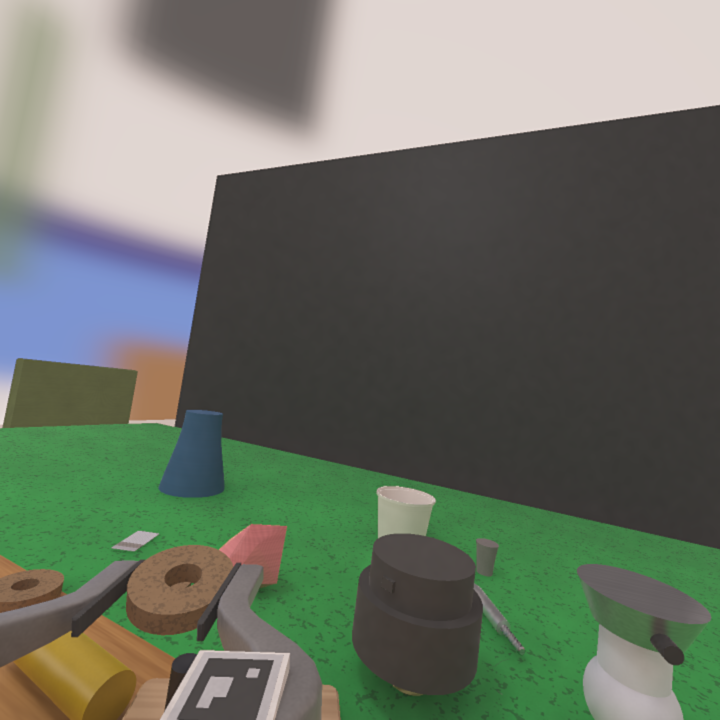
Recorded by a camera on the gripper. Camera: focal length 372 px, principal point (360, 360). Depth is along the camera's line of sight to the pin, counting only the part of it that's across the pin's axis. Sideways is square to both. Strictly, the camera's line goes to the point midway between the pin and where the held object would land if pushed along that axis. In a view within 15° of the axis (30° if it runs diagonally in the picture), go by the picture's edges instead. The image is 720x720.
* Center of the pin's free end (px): (186, 662)
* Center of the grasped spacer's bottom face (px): (181, 594)
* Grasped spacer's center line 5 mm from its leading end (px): (183, 579)
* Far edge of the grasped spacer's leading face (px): (187, 562)
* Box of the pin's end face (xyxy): [171, 652, 201, 673]
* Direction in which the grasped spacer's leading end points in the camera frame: [-0.15, 0.98, 0.13]
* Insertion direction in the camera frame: [-0.13, 0.99, -0.08]
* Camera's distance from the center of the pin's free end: 15.5 cm
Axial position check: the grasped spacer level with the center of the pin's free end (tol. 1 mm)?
No
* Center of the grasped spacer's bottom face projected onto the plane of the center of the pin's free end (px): (170, 661)
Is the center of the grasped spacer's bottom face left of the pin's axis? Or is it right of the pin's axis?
Left
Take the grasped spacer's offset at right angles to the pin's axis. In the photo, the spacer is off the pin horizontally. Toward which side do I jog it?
The right side
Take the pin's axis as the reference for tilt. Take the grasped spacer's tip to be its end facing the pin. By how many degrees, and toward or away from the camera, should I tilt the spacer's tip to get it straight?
11.5 degrees, toward the camera.
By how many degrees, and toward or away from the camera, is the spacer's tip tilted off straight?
11.5 degrees, away from the camera.
